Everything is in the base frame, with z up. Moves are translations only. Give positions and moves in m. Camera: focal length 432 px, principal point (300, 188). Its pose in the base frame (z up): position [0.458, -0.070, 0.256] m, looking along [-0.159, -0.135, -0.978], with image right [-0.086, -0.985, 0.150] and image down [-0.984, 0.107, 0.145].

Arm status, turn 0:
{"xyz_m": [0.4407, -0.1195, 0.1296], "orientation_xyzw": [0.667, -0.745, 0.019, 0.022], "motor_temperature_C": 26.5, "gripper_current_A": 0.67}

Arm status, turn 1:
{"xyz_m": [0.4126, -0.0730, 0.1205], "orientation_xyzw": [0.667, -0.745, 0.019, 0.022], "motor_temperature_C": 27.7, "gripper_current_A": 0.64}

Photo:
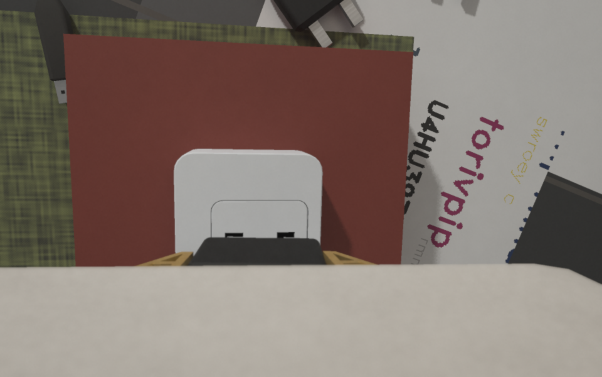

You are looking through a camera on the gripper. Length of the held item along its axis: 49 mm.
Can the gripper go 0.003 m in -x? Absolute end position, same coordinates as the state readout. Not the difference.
[0.4096, -0.0730, 0.1205]
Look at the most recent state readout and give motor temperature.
27.7 C
